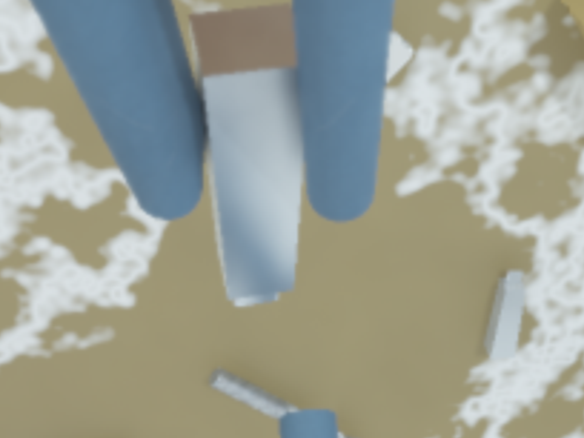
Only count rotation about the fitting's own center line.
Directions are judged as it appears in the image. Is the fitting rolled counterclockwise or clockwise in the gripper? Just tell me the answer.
counterclockwise

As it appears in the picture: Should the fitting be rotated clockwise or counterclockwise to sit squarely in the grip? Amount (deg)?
clockwise, 14°

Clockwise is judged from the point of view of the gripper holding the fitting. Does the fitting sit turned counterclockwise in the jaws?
yes

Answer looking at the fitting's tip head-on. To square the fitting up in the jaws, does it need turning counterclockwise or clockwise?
counterclockwise
